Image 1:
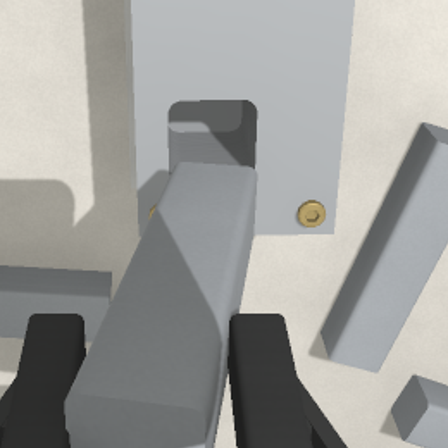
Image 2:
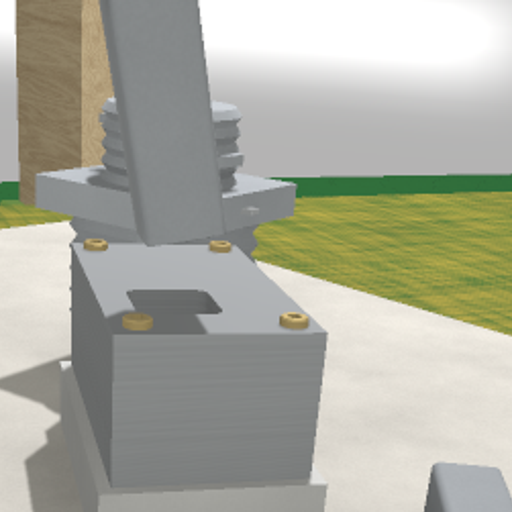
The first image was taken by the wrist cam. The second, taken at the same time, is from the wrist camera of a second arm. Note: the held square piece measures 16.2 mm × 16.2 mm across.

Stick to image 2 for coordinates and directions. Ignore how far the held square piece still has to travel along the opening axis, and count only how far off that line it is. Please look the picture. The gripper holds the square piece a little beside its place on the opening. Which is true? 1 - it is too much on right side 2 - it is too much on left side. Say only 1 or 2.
1
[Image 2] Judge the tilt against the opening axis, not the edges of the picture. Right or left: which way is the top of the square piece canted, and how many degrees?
Left, 11 degrees
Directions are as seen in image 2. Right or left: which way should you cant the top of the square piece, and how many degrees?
Right, 11 degrees
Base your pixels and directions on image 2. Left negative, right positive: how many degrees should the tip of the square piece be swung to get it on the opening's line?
-11°
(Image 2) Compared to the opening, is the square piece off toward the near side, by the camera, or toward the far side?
Toward the near side, 6.3 mm.
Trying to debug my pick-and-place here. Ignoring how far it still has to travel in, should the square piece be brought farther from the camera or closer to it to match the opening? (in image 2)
Farther
